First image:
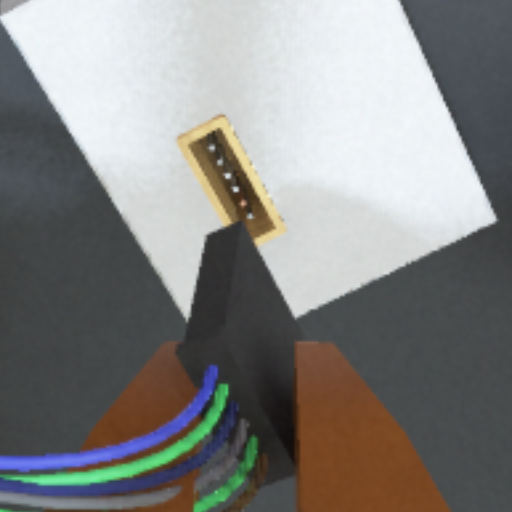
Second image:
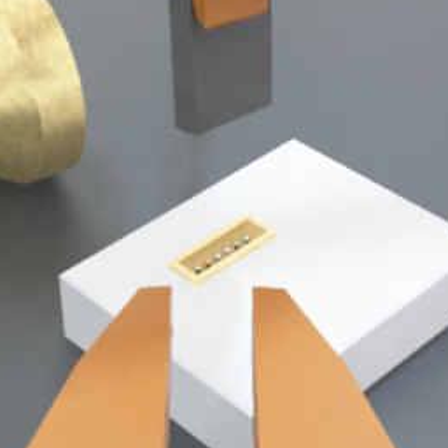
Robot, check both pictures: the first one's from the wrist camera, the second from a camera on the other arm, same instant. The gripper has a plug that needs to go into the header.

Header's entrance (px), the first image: (232, 187)
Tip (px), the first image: (256, 284)
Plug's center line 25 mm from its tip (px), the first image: (241, 392)
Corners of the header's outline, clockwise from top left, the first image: (187, 144), (220, 127), (276, 228), (244, 244)
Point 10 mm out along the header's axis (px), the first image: (240, 219)
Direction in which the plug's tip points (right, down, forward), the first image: [0.10, -0.52, 0.85]
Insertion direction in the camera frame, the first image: [-0.08, -0.53, 0.84]
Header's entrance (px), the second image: (223, 246)
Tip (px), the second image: (224, 116)
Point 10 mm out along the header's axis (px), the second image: (223, 202)
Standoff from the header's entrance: 27.8 mm
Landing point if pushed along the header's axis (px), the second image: (222, 246)
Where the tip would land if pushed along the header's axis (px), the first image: (232, 187)

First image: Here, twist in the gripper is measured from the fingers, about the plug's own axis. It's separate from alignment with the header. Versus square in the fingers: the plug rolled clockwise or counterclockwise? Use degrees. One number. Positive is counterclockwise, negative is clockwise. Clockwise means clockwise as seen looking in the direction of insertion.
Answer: 26

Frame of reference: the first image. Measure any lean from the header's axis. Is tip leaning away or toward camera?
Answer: away

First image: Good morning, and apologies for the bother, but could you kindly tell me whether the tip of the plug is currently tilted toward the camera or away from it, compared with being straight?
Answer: Away

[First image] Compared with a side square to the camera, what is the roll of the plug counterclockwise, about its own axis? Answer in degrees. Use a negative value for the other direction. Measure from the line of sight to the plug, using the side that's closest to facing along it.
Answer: 33

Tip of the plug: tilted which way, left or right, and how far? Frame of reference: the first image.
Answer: 10° to the right

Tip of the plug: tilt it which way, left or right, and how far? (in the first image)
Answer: 10° to the left
